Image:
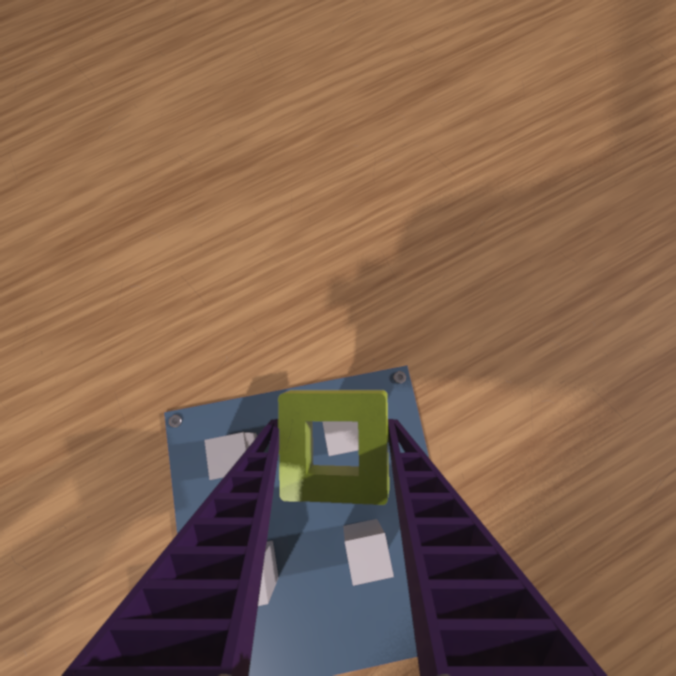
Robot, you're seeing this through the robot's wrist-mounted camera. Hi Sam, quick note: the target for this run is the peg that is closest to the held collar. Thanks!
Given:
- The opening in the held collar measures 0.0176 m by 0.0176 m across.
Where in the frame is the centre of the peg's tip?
[344, 432]

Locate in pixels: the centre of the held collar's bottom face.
[337, 440]

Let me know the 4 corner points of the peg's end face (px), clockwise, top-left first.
[321, 417], [359, 409], [367, 448], [328, 456]

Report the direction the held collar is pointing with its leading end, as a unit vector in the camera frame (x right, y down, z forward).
[0.17, 0.00, 0.99]

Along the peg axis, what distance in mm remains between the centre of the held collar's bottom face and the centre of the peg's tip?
Unclear when looking along the axis: probably 19 to 39 mm. A side view would settle it.

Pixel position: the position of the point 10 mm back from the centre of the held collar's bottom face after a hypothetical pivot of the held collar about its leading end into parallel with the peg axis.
[337, 440]

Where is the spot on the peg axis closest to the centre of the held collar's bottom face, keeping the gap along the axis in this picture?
[346, 431]

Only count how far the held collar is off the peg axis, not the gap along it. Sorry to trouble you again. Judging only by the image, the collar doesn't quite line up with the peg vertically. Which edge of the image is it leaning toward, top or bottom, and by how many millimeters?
Bottom, 3 mm

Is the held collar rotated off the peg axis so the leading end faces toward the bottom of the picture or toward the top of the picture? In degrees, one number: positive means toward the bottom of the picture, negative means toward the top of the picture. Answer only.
-12

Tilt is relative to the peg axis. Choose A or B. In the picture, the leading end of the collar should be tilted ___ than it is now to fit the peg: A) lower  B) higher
A

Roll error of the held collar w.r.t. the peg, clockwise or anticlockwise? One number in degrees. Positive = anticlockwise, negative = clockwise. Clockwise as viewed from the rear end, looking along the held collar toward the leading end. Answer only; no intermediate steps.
-11

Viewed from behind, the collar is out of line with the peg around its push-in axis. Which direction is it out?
Clockwise

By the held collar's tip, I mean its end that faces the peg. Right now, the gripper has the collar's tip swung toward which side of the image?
Right

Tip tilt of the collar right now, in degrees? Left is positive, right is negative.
-10°
